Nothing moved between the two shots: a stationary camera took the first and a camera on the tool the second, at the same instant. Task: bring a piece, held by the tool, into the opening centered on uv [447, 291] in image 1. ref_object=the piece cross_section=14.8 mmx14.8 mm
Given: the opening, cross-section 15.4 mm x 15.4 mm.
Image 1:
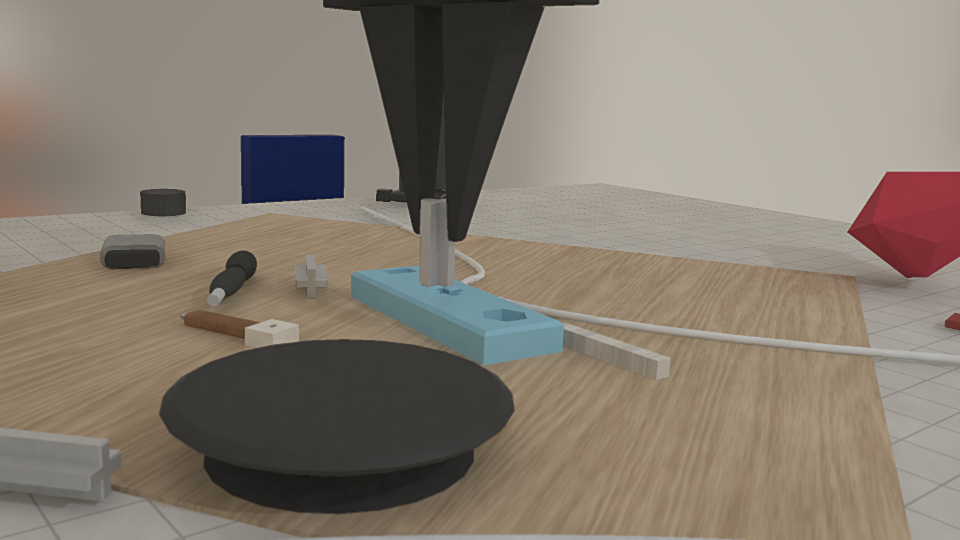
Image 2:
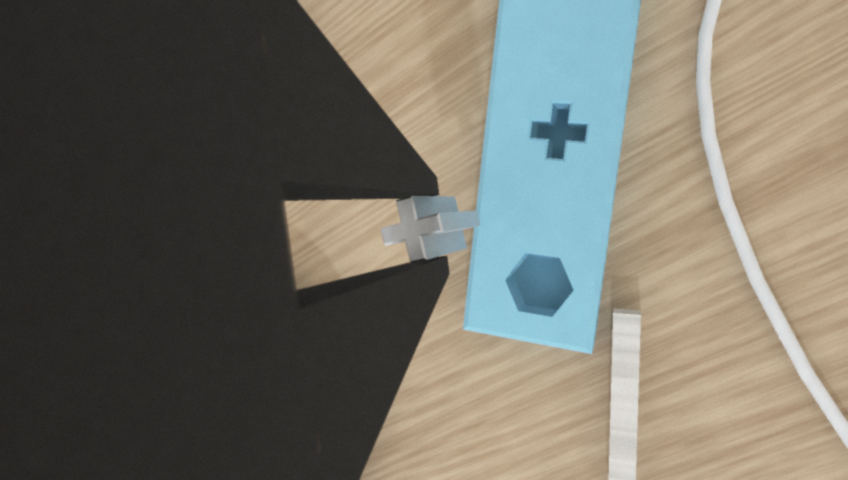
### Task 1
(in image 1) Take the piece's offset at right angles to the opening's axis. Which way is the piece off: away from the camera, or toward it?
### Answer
toward
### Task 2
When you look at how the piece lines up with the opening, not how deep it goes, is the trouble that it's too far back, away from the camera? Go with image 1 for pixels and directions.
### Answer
No
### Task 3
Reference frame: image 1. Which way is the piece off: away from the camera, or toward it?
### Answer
toward
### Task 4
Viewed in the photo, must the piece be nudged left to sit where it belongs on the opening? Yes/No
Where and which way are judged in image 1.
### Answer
No
